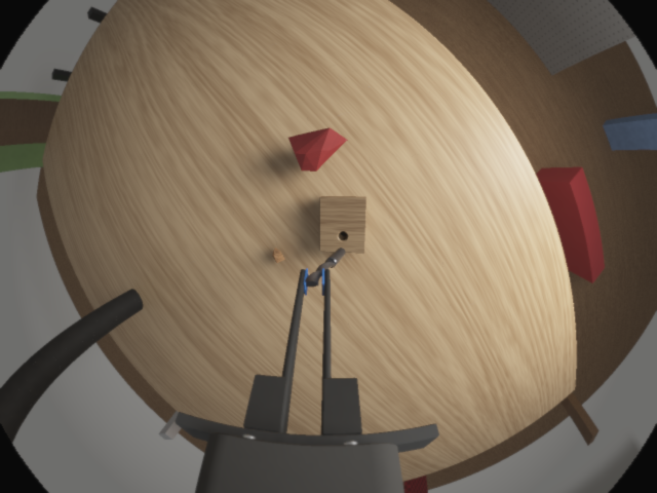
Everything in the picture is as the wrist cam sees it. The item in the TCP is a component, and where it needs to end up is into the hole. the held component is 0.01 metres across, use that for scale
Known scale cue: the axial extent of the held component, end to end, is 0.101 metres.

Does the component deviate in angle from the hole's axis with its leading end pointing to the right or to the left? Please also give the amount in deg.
Right, 7°
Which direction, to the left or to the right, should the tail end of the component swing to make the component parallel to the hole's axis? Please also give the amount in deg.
Right, 7°
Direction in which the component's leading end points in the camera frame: [0.26, -0.19, 0.95]
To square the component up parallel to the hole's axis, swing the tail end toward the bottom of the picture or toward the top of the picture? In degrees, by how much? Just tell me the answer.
Down, 3°
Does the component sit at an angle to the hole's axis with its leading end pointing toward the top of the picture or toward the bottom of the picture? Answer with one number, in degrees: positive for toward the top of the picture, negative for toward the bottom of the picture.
-3
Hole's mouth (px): [342, 236]
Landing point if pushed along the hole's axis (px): [342, 249]
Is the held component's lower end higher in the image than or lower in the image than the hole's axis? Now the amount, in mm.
Lower, 14.7 mm
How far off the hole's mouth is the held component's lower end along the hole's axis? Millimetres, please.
Can't tell exactly from nearly end-on: roughly 6 to 33 mm. A side view would help.
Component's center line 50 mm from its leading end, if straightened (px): [336, 267]
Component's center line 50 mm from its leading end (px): [329, 264]
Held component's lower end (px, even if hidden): [341, 252]
